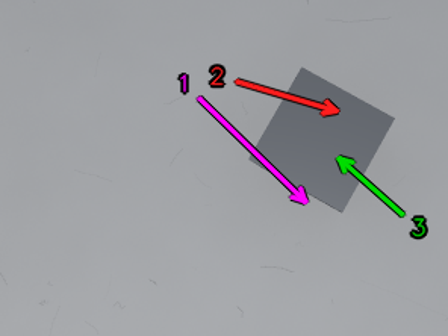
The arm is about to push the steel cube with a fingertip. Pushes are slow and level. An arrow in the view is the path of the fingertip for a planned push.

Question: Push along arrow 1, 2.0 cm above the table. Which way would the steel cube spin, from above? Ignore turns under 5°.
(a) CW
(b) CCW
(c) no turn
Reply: b
